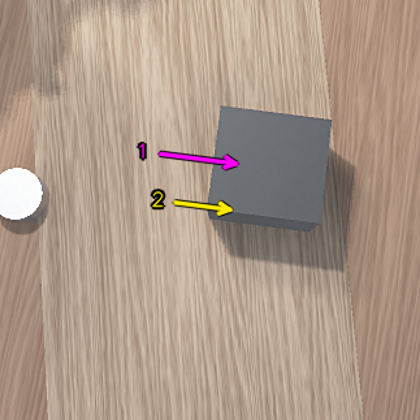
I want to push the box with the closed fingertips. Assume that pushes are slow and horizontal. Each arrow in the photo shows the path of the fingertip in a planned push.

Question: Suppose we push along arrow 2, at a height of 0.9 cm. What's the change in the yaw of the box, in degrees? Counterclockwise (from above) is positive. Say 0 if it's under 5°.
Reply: 18

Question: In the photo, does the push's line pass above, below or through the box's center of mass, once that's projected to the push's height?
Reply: Below it

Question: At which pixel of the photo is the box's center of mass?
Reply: [267, 172]

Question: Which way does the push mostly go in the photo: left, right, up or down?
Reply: right

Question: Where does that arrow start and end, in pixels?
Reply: From [175, 202] to [229, 209]
